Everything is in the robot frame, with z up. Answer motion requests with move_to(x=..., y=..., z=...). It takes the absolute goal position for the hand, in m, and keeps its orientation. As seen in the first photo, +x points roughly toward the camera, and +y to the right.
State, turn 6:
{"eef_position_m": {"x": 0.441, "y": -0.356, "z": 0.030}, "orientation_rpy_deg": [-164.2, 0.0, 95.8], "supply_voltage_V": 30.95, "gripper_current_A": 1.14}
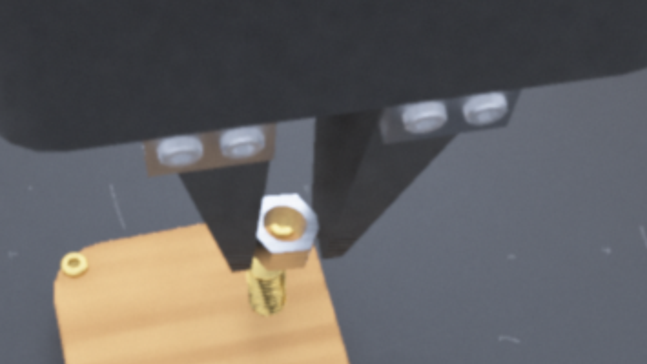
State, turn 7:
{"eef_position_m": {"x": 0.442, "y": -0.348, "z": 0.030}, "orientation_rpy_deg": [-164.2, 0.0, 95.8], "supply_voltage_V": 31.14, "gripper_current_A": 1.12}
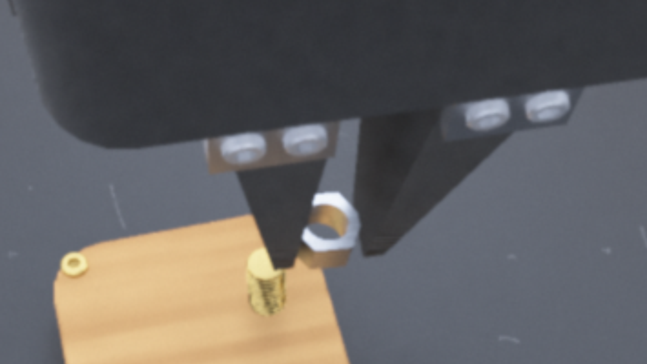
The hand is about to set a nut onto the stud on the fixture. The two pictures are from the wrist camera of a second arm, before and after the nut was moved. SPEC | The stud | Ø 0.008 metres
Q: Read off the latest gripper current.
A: 1.12 A
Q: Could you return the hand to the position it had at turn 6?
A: move_to(x=0.441, y=-0.356, z=0.030)
